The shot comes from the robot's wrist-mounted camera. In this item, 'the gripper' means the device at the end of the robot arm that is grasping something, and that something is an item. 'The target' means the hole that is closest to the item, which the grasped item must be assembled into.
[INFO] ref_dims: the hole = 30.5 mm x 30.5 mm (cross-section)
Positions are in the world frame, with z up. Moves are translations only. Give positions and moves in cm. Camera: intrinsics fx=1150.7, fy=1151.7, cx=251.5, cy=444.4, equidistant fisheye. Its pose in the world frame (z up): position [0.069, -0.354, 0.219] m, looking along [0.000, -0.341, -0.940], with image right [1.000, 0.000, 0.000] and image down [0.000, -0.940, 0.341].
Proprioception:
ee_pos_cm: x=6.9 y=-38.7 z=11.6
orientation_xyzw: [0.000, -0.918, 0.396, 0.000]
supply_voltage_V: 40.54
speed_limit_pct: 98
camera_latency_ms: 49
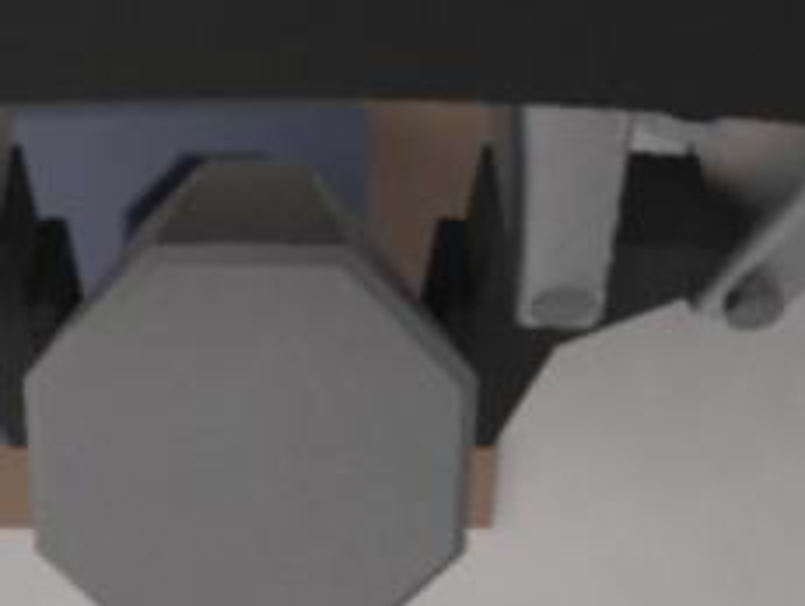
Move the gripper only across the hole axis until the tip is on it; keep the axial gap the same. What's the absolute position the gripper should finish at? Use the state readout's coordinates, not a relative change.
x=6.5 y=-39.0 z=11.6

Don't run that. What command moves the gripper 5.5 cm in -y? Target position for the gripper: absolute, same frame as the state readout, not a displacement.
x=6.9 y=-44.2 z=11.6

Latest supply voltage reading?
40.54 V
